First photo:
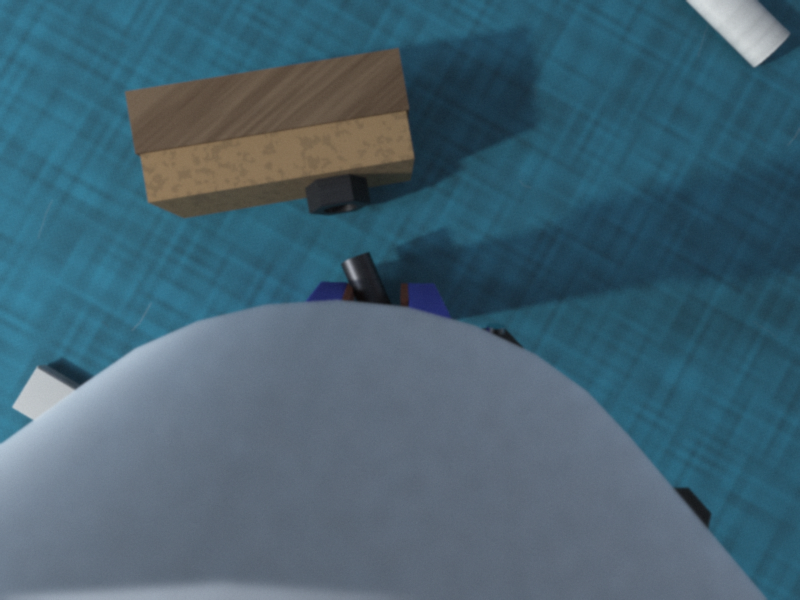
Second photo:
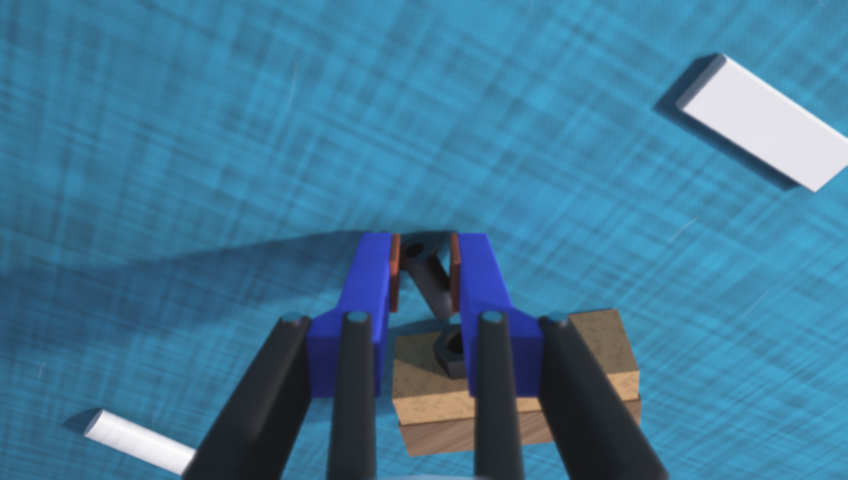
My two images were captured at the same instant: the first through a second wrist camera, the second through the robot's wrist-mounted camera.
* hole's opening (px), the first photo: (340,208)
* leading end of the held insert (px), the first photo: (355,258)
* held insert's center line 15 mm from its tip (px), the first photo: (372,298)
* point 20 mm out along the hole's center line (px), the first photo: (350,266)
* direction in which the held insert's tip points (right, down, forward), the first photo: [-0.39, -0.92, 0.00]
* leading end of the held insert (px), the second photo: (447,307)
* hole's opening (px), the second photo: (461,341)
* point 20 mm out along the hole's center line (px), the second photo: (452,301)
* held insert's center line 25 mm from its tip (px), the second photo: (416,254)
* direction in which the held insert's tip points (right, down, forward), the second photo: [0.41, 0.72, 0.56]
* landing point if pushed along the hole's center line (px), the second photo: (455,341)
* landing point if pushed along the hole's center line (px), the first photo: (346,207)
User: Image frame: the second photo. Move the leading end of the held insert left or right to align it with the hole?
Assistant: right
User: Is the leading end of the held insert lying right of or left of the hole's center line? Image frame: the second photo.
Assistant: left
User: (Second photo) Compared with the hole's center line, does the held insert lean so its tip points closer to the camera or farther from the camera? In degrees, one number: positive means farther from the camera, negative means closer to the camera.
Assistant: -3
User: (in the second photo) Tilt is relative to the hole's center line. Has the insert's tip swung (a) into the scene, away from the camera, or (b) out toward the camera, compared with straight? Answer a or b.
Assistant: b
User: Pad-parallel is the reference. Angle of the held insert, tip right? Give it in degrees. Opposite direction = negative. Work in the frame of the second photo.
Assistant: 24
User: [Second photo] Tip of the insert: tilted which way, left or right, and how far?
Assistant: 13° to the right
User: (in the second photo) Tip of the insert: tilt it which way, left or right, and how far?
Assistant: 13° to the left
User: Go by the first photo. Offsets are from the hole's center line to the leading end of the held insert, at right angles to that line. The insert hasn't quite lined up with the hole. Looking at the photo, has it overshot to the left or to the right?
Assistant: It has overshot to the right.
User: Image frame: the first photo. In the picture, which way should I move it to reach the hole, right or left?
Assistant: left
